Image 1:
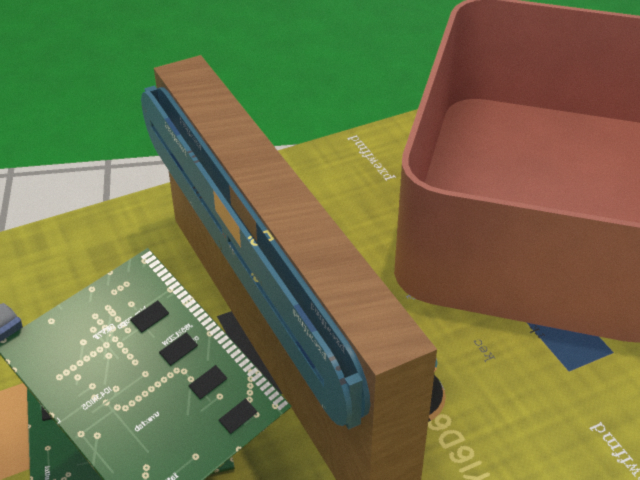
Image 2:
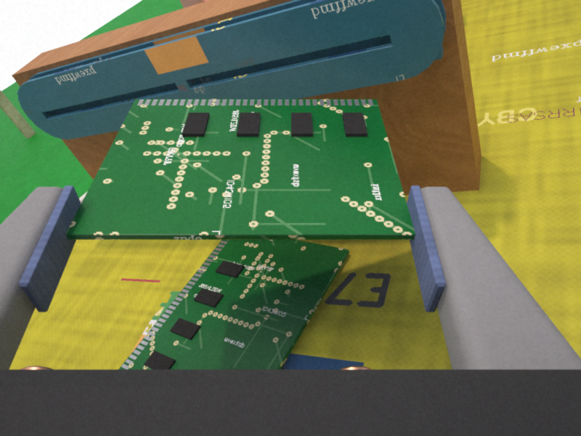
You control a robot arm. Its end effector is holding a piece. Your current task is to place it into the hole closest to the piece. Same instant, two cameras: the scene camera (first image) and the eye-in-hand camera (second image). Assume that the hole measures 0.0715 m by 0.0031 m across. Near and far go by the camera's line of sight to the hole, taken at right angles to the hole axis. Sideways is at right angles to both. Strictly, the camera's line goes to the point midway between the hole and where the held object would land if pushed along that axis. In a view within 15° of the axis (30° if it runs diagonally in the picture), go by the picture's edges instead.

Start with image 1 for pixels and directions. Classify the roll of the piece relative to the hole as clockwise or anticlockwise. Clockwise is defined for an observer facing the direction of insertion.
clockwise
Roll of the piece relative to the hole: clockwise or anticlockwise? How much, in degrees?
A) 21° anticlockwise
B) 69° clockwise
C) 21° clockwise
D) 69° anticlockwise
C
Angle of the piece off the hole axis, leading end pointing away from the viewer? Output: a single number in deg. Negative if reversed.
+12
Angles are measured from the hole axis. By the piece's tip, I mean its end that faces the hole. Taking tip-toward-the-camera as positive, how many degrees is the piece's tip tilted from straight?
-12 degrees
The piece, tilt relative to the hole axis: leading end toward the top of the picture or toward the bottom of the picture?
up
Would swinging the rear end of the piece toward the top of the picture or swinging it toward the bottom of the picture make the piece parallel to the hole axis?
up
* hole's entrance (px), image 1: (272, 305)
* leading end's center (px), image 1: (217, 325)
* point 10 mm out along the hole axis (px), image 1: (243, 316)
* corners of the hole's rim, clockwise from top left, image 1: (227, 235), (323, 379), (323, 386), (227, 242)
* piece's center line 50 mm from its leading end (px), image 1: (88, 419)
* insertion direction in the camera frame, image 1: [0.89, -0.32, 0.34]
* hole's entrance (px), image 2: (278, 65)
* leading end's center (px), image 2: (256, 101)
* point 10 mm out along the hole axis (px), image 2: (268, 81)
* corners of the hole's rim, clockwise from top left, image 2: (186, 80), (389, 35), (391, 45), (190, 88)
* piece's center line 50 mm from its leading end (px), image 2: (243, 212)
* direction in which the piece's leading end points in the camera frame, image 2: [0.00, -0.66, 0.75]
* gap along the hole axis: 18.6 mm
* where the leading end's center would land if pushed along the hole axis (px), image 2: (276, 69)
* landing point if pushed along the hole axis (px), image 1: (270, 305)
